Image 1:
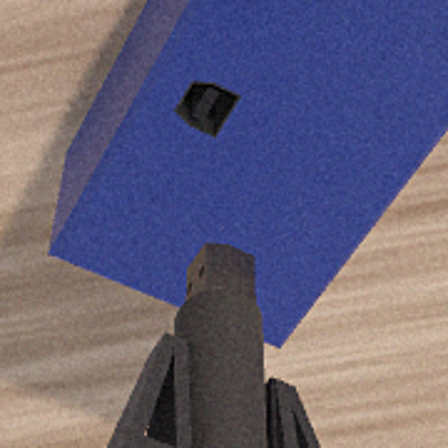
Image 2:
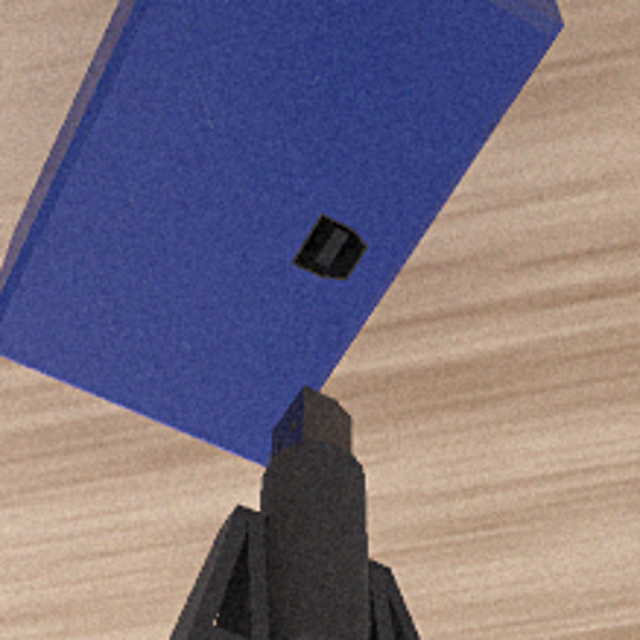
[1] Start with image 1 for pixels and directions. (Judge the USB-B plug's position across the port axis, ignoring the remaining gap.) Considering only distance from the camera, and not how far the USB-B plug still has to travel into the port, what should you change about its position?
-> Move it closer to the camera
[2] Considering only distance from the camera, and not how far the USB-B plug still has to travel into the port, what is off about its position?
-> It is too far from the camera
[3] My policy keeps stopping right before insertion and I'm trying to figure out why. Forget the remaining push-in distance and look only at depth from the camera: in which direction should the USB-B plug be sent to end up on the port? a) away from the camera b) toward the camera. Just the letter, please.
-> b
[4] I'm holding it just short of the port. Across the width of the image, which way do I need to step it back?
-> To the left.
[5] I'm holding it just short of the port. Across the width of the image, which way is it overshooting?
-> To the right.
